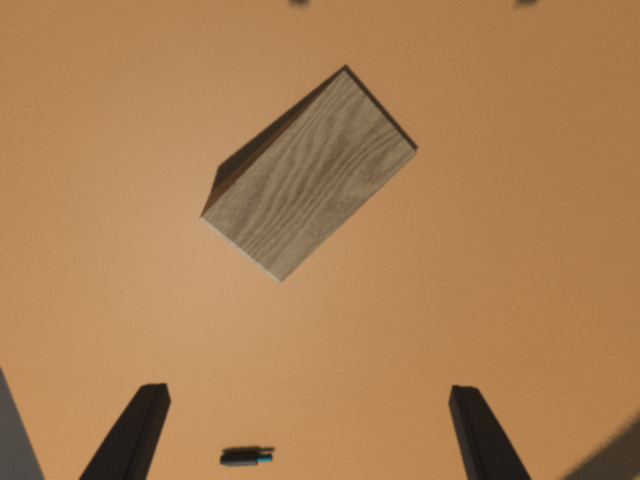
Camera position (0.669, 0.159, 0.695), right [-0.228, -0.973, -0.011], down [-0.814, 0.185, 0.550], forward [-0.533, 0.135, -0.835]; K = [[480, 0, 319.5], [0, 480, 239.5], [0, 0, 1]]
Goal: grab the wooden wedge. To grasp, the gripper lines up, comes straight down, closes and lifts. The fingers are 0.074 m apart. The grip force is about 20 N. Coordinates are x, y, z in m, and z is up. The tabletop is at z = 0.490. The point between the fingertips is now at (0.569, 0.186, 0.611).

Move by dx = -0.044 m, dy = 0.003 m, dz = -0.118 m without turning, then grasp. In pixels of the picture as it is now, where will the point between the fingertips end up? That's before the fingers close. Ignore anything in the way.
(330, 262)

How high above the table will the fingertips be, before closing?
0.004 m

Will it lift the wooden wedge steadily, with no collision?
No
